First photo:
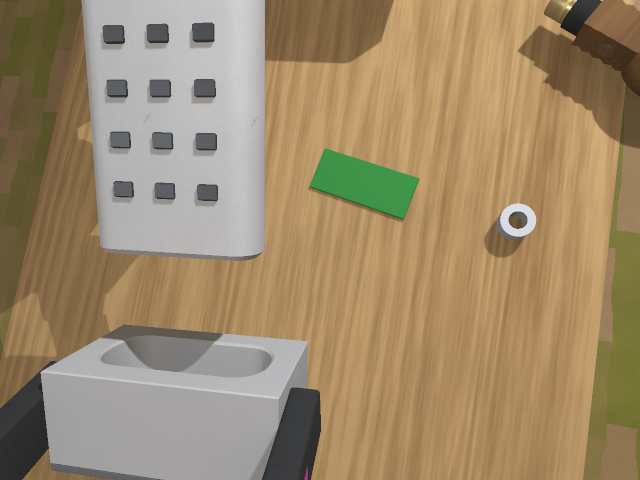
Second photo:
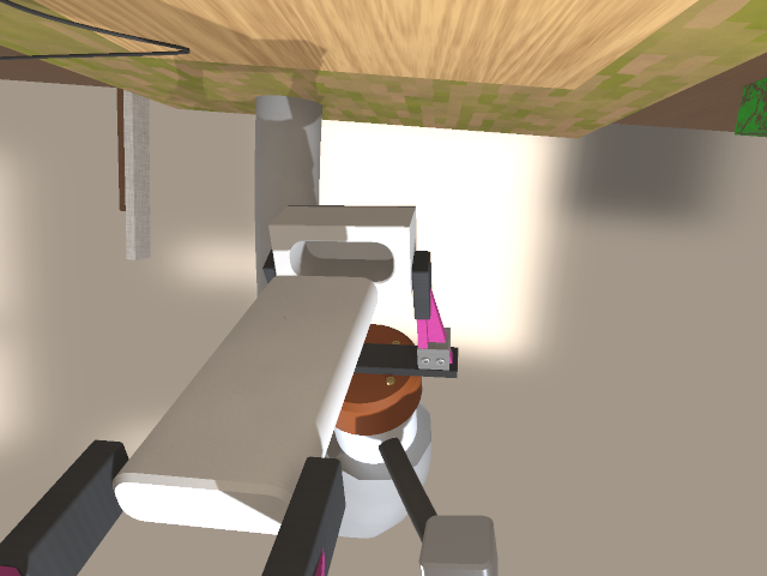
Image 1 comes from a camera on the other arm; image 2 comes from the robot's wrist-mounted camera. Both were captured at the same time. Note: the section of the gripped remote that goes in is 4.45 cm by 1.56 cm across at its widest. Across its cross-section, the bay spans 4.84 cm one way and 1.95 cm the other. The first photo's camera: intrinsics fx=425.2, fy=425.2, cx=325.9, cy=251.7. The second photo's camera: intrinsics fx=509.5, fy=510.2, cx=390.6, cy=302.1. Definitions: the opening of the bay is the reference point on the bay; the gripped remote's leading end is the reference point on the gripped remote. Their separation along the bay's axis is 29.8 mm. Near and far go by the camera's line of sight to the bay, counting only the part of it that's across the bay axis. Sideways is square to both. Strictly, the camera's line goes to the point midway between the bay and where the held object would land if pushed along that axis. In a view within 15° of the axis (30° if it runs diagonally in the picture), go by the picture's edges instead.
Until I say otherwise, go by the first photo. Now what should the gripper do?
It's lined up and straight, so slide it straight in.
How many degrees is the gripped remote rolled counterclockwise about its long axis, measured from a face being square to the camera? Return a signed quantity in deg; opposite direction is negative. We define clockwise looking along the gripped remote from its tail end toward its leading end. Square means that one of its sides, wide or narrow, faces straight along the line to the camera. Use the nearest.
-28
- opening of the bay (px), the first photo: (187, 354)
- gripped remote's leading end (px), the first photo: (183, 252)
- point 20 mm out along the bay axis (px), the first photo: (184, 287)
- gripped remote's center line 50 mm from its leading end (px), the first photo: (176, 56)
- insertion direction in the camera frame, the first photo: [-0.03, 0.98, 0.19]
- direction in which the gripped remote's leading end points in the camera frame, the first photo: [-0.03, 0.98, 0.19]
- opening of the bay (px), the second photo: (340, 262)
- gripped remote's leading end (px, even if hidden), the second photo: (323, 292)
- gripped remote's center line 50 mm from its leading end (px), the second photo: (283, 363)
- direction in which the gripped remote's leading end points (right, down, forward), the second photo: [0.14, -0.47, 0.87]
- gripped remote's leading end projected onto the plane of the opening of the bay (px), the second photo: (340, 262)
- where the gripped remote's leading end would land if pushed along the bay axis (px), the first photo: (187, 354)
